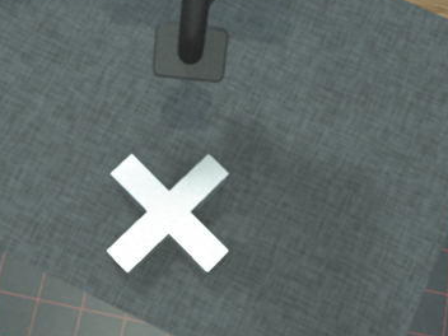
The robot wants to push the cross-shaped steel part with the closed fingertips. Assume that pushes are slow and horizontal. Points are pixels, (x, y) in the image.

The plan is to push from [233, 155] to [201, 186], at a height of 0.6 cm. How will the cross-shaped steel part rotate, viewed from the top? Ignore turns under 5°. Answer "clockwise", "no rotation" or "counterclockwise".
no rotation
